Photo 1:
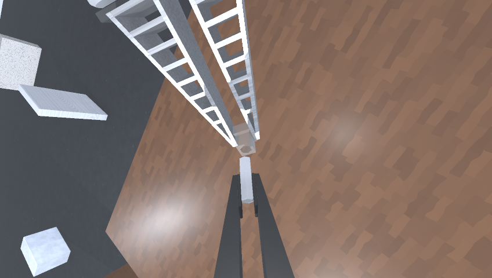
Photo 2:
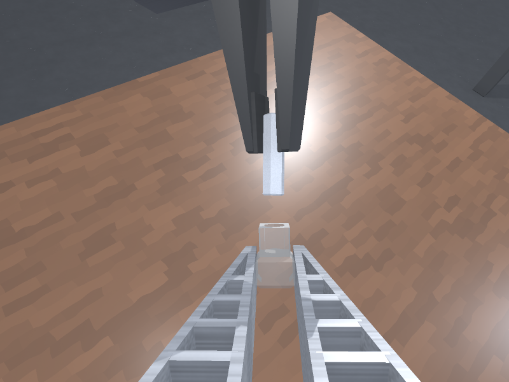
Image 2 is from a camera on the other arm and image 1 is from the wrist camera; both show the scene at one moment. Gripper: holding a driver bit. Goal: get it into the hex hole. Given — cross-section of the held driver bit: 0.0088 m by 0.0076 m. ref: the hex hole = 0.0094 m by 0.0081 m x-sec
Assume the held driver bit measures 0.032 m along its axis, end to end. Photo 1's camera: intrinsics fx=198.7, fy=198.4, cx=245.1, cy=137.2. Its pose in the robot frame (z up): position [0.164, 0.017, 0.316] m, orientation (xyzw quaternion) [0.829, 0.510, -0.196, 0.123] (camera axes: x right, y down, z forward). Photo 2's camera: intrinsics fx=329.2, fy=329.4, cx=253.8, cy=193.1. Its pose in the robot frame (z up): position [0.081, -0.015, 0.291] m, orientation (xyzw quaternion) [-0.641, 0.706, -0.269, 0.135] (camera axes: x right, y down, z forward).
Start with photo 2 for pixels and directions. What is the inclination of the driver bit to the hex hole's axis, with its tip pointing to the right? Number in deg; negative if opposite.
-2
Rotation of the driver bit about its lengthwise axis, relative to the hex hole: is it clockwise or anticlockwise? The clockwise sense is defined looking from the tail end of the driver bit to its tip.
clockwise
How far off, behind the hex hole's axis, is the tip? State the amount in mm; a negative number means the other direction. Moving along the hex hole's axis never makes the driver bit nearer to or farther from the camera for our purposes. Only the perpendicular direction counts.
-4.4
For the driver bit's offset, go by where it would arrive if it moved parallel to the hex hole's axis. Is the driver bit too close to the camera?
Yes.
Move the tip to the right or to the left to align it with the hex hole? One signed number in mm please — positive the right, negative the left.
0.1
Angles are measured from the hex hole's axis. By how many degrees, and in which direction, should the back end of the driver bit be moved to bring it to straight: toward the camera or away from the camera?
4°, toward the camera
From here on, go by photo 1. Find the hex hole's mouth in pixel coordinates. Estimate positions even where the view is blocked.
(246,149)
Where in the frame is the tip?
(244,159)
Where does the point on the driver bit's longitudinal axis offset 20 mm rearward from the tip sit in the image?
(246,184)
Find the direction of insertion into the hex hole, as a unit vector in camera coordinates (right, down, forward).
[-0.06, -0.72, 0.69]
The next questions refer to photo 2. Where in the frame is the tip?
(273,195)
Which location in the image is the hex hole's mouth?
(274,225)
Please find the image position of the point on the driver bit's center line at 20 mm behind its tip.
(273,144)
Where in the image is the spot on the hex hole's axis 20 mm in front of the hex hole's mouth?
(273,176)
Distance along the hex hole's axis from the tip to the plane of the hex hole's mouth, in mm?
12.5 mm
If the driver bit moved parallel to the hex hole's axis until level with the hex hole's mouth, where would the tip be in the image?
(274,226)
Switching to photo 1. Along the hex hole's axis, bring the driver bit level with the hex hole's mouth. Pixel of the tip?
(244,146)
